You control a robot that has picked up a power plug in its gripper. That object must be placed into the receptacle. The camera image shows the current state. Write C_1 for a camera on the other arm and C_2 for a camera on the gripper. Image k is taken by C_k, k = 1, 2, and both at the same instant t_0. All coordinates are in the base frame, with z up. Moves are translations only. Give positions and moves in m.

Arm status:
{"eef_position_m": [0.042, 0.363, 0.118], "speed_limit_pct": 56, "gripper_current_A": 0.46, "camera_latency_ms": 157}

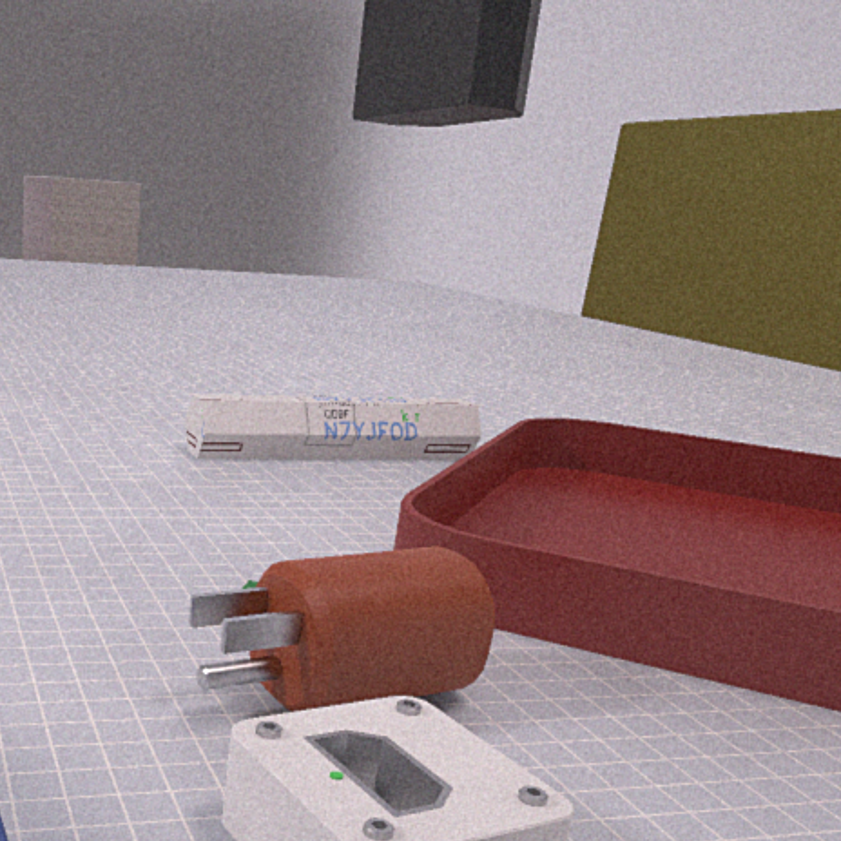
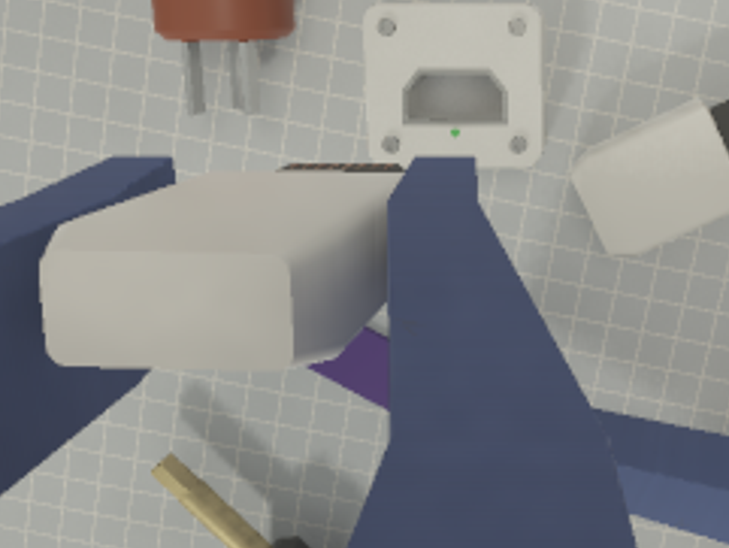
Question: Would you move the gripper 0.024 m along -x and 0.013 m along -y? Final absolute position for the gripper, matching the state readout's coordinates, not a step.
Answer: [0.018, 0.350, 0.118]
